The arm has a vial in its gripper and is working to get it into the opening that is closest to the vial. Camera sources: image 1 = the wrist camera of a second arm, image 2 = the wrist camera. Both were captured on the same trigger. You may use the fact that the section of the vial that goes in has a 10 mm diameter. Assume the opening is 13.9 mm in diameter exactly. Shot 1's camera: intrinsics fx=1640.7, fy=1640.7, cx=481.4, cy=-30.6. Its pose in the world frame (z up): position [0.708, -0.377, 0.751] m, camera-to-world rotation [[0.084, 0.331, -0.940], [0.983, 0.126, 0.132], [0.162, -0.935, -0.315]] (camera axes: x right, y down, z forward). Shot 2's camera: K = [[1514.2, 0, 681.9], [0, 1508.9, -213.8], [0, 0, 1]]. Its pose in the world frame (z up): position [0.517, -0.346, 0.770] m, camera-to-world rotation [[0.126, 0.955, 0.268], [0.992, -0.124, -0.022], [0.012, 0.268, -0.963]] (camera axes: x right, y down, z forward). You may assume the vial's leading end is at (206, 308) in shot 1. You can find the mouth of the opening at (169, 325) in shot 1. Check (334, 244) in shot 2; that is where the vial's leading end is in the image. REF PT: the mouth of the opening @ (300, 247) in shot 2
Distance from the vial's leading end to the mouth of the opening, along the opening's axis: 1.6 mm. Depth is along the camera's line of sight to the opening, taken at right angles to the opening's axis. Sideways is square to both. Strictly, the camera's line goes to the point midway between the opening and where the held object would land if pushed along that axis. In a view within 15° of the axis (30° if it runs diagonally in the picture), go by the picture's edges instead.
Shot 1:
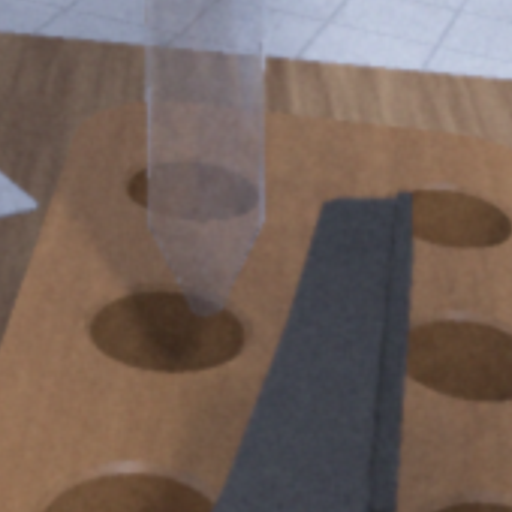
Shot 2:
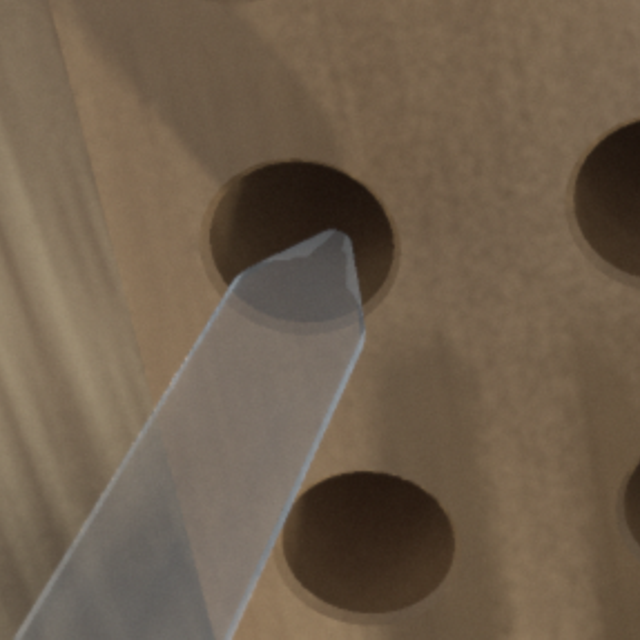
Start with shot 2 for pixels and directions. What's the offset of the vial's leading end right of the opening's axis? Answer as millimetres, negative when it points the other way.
+2.3

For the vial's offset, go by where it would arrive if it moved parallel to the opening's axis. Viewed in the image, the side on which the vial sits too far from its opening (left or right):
Right

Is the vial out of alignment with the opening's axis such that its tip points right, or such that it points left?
right

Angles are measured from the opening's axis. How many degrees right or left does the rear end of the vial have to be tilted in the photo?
5° right.

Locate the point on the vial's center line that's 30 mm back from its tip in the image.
(165, 566)

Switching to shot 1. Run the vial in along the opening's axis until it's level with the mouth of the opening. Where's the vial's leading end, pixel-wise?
(205, 323)

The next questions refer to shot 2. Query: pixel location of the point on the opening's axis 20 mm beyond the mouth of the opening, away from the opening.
(226, 427)

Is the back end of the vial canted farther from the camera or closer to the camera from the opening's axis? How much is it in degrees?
farther, 4°

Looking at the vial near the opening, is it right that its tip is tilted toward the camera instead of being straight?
Yes

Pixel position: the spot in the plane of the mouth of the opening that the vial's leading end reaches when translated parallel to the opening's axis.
(339, 232)

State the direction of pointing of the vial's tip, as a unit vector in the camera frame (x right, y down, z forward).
[0.09, -0.31, 0.95]

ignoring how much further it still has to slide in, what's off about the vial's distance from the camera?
it's too close

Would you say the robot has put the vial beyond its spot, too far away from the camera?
No

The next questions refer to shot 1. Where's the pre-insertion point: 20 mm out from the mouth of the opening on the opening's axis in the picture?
(192, 125)

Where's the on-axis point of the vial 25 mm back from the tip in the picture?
(205, 56)

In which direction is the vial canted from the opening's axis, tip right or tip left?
right

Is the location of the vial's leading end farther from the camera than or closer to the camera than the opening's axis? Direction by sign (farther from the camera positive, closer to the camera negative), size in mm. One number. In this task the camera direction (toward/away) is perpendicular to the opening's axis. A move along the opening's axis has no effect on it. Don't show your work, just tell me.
+0.8
